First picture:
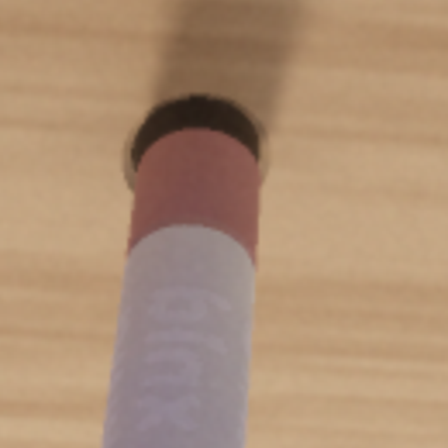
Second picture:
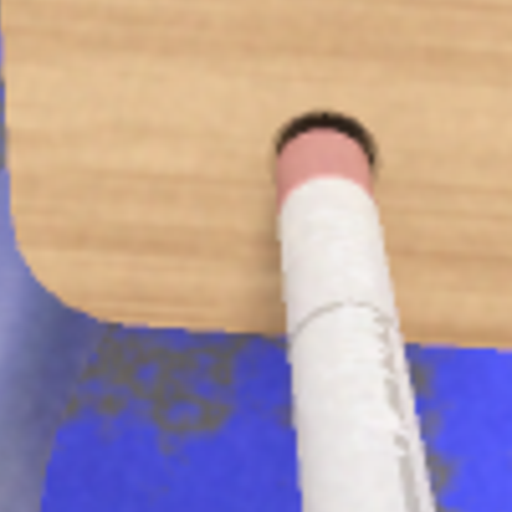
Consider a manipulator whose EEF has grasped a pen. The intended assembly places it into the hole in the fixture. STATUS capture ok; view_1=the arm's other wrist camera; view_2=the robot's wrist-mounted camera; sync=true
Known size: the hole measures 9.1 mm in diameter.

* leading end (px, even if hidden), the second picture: (321, 169)
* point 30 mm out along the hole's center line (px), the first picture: (217, 441)
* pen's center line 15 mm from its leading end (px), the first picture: (186, 313)
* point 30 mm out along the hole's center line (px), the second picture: (309, 335)
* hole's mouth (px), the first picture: (196, 159)
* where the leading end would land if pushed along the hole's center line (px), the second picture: (322, 161)
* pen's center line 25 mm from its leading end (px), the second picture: (339, 297)
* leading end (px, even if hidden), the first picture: (199, 172)

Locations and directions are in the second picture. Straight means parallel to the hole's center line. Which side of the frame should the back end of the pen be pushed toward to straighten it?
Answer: Left

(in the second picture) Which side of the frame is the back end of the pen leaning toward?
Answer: Right
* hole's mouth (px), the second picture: (324, 161)

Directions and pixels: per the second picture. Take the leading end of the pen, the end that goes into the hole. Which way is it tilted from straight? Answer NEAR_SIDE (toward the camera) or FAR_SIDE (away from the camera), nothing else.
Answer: FAR_SIDE
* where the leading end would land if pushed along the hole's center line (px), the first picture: (198, 159)
